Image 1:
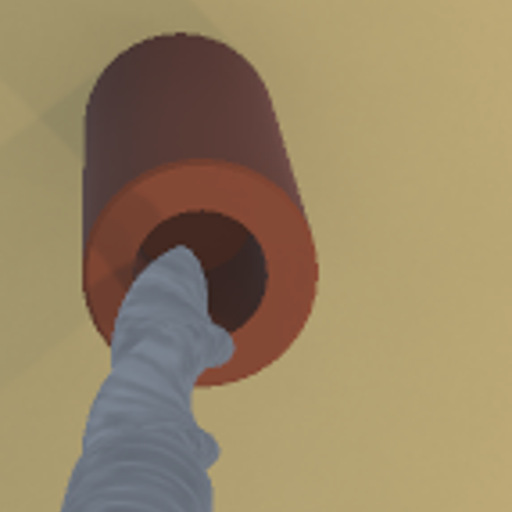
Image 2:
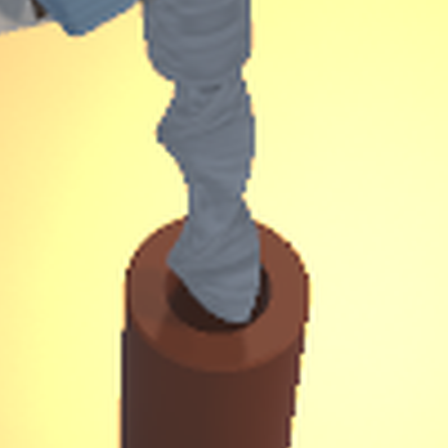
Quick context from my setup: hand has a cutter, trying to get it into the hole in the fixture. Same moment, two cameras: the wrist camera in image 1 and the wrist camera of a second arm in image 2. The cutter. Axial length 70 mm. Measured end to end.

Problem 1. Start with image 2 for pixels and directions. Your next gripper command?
Swing the cutter's rear end 4° right and 3° to the far side, pivoting on its leading end. Move the cutter 1.8 mm to the far side. Then push it straight in.
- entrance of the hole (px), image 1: (200, 275)
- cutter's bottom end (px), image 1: (182, 302)
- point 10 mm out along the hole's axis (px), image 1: (206, 317)
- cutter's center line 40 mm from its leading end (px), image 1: (138, 504)
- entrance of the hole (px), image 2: (217, 287)
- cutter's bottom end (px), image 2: (215, 290)
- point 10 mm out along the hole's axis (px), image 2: (223, 227)
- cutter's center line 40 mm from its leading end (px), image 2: (198, 36)
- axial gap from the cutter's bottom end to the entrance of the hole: 2.5 mm
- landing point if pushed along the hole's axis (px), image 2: (214, 304)
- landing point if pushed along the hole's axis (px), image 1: (180, 292)
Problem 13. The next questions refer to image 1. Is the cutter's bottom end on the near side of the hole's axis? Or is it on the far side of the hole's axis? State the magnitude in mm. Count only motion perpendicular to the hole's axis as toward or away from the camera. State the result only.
far side, 1.0 mm
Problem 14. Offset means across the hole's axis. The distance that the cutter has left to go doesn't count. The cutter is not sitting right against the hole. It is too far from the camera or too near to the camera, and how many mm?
Too far from the camera, by 1.0 mm.
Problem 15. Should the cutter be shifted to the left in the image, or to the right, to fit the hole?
It should be shifted to the right.
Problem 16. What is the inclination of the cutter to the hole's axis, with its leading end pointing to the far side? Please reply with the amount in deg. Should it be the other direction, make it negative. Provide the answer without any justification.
1
